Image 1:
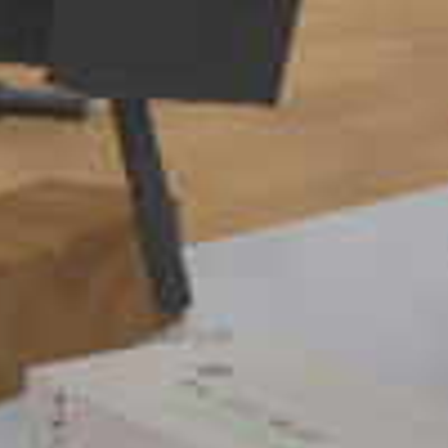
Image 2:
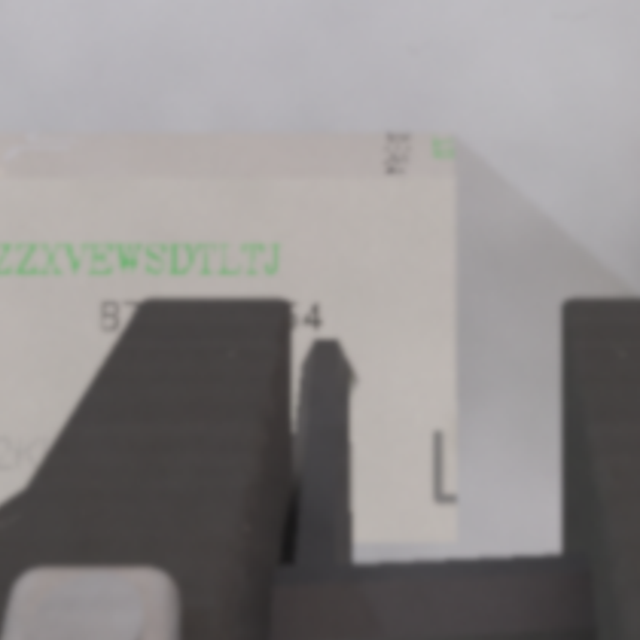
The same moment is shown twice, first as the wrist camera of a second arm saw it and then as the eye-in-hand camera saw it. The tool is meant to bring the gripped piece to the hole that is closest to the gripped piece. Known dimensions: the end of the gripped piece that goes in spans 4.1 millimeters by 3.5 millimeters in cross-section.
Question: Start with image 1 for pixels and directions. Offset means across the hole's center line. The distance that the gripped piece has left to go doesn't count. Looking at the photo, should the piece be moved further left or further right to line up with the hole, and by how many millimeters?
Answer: Further right, 4.2 mm
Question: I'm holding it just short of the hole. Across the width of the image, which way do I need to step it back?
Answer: To the right.
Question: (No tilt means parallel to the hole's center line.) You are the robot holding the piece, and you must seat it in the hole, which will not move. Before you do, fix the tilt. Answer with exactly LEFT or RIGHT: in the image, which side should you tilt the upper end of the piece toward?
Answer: RIGHT
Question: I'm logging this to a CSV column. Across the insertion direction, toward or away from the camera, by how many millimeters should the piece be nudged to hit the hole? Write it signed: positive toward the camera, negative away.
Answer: -3.7
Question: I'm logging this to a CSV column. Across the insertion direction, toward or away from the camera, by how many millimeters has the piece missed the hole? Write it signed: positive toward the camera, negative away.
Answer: 3.7
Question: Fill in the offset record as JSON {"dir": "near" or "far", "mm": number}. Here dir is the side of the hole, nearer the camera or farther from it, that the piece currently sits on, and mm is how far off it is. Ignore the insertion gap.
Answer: {"dir": "near", "mm": 3.7}
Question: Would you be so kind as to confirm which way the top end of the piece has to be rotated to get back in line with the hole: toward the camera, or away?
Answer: Away
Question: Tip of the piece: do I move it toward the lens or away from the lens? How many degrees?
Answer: Toward the lens, 4°
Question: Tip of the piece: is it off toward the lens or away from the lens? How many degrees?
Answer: Away from the lens, 4°
